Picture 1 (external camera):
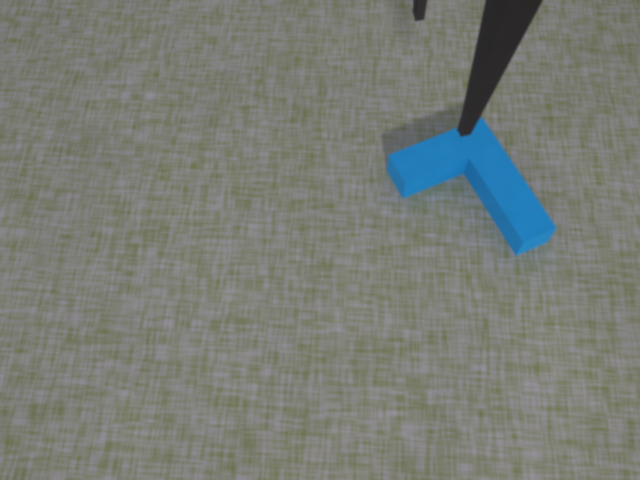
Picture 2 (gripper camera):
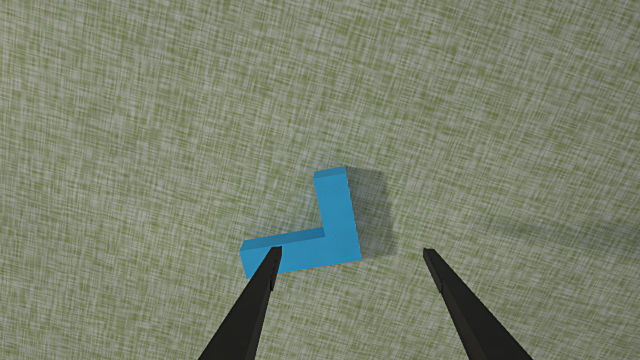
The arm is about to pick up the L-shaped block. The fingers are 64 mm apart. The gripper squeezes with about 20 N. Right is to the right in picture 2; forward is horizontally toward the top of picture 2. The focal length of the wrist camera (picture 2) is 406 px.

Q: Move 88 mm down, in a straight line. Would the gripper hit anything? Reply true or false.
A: true

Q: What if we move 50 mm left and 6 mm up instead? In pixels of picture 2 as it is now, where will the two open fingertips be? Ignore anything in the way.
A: [167, 255] and [311, 256]

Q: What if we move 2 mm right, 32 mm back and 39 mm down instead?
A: [294, 270] and [406, 272]

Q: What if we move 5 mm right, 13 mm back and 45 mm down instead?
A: [301, 235] and [413, 236]

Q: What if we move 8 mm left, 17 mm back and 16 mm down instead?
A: [271, 265] and [398, 267]
